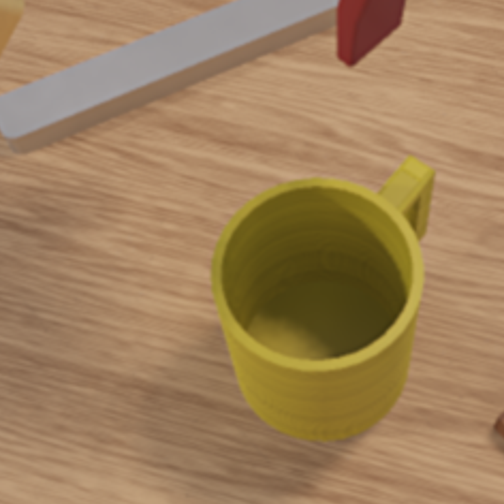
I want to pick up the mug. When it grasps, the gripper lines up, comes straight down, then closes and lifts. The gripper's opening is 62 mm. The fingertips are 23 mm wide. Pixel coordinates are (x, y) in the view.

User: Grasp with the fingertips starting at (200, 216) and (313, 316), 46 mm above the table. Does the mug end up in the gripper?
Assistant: Yes
